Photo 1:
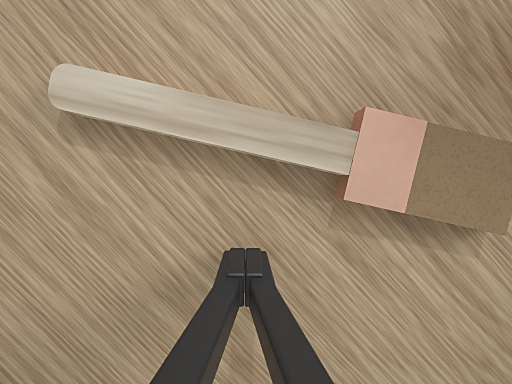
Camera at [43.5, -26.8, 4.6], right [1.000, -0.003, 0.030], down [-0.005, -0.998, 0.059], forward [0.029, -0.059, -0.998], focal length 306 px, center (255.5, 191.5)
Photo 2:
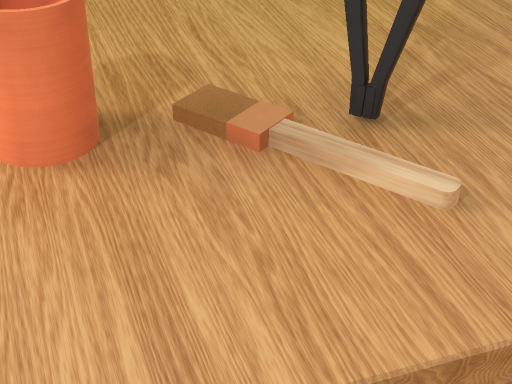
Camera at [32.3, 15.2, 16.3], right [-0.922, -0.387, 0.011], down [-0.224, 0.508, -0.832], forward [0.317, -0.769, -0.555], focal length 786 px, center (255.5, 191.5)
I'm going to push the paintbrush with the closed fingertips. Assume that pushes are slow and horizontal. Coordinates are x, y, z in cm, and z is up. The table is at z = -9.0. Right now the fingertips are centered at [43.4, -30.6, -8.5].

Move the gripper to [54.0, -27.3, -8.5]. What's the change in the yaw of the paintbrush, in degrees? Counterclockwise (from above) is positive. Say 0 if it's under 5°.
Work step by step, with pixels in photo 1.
The push goes from [245, 262] to [487, 184].
In photo 1, it goes mostly right.
The center of mass is at [328, 149].
The push's line passes below the center of mass.
Pushing right, below the center of mass, turns it counterclockwise.
Answer: 12
